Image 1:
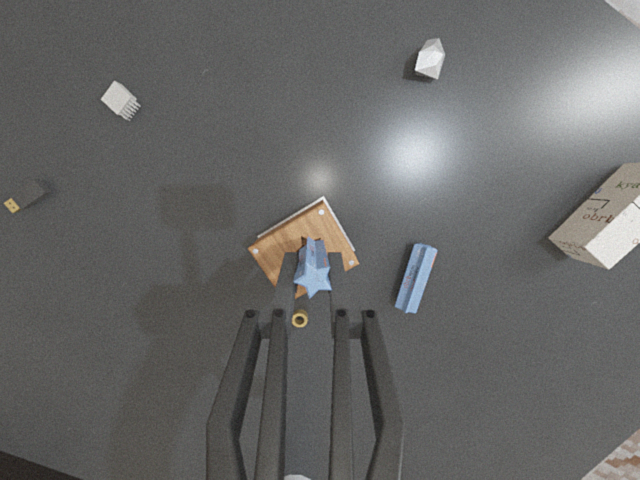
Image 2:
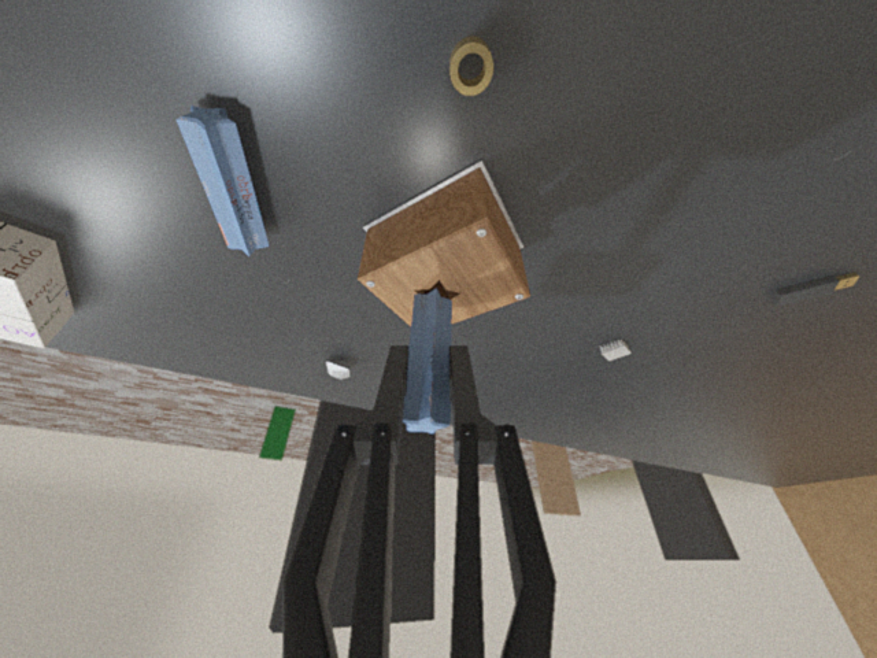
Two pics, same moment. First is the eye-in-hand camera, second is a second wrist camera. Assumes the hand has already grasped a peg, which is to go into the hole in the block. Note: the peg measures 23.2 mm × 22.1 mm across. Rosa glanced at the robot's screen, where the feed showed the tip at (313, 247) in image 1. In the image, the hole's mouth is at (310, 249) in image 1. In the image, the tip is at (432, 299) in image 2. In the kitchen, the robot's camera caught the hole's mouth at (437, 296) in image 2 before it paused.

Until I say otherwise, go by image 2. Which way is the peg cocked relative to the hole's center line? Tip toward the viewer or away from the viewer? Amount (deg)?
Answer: 2° toward
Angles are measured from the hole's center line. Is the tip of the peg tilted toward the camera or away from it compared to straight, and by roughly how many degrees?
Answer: Toward the camera, 2°
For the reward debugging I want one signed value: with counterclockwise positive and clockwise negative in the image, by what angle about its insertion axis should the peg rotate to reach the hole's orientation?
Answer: 8°
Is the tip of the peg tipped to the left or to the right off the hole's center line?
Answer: right
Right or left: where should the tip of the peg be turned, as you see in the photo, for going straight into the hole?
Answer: left
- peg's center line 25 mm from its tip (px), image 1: (313, 255)
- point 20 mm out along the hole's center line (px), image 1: (309, 256)
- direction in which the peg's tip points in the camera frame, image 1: [-0.03, -0.21, 0.98]
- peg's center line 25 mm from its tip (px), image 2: (430, 334)
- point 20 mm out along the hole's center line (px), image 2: (436, 323)
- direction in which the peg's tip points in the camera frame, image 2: [0.03, -0.83, 0.55]
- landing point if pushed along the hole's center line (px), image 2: (432, 298)
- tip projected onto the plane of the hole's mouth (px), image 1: (313, 247)
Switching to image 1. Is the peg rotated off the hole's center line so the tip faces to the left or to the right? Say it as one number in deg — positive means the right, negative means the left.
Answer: -2
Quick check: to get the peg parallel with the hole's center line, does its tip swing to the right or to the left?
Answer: right
